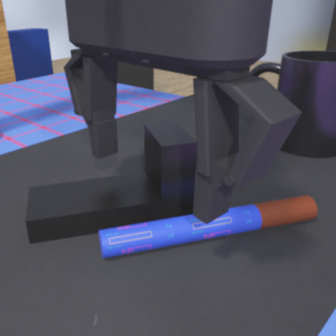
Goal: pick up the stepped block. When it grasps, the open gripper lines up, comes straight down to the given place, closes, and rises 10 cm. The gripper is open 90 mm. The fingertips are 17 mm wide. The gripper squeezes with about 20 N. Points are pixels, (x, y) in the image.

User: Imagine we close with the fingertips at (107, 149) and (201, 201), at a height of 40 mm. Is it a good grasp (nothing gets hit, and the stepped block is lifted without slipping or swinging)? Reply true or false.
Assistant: false
